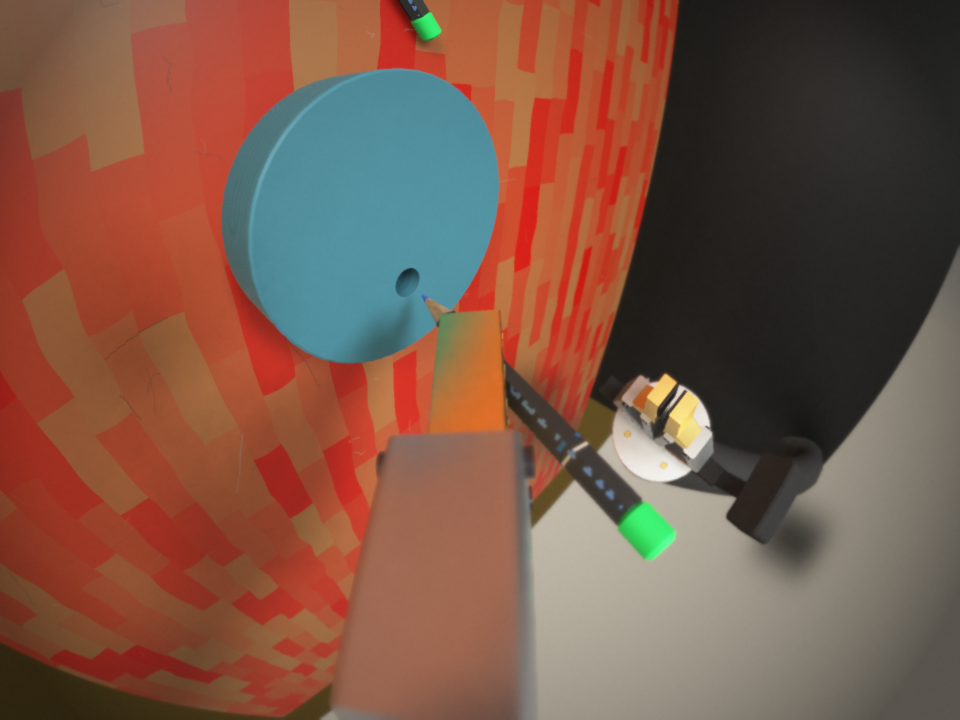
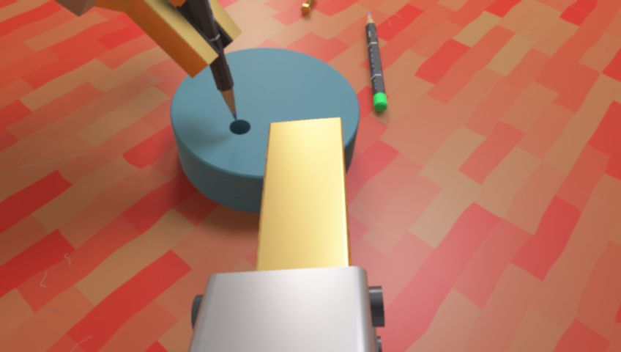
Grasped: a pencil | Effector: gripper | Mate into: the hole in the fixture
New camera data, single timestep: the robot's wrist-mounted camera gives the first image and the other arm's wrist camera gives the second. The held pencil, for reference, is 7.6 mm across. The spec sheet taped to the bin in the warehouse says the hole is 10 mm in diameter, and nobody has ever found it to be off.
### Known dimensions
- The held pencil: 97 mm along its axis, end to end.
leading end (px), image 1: [422, 295]
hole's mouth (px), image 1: [407, 282]
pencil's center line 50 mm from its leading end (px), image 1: [515, 391]
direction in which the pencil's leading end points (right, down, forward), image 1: [-0.52, -0.56, 0.65]
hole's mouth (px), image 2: [239, 127]
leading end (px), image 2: [236, 121]
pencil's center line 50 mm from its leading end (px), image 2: [202, 12]
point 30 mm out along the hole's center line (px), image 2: [235, 75]
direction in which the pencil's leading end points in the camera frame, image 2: [0.16, 0.76, 0.63]
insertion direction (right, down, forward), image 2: [-0.05, 0.63, 0.77]
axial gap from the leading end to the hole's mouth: 6.2 mm
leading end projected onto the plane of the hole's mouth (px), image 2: [237, 130]
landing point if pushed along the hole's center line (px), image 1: [409, 288]

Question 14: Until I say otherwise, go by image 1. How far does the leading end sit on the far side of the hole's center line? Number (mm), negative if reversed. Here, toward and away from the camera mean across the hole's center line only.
2.2

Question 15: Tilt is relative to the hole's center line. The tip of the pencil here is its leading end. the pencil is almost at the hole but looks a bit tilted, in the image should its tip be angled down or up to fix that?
its tip should be angled down.

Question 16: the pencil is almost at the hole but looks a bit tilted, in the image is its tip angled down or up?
its tip is angled up.

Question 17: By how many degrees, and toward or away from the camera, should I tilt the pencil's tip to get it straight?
13 degrees, toward the camera.

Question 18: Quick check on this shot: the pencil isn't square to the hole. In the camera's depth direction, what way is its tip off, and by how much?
Away from the camera, 13°
